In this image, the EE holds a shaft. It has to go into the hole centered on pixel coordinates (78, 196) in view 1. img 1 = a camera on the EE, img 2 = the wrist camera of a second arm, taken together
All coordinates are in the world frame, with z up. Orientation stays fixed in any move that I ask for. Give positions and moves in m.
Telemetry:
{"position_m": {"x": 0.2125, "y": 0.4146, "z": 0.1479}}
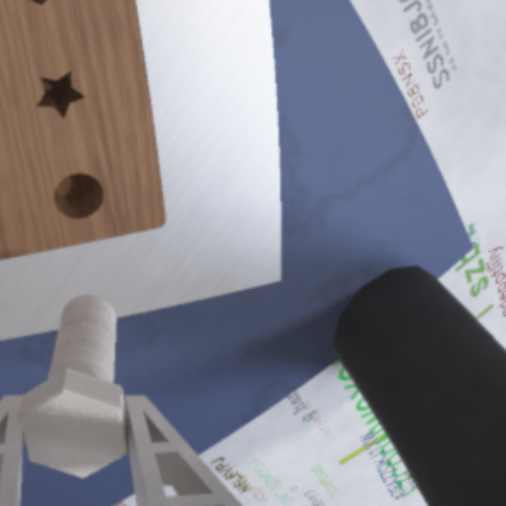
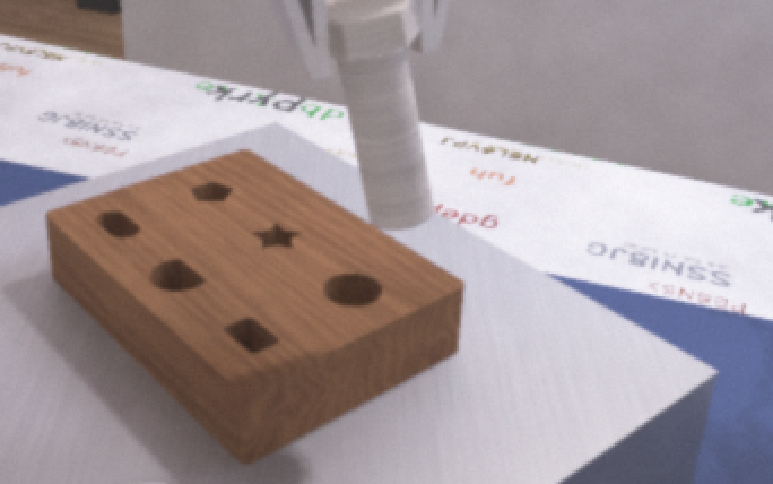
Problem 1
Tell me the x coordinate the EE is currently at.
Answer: 0.2125 m
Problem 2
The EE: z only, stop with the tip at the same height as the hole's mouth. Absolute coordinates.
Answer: {"x": 0.2125, "y": 0.4146, "z": 0.1106}
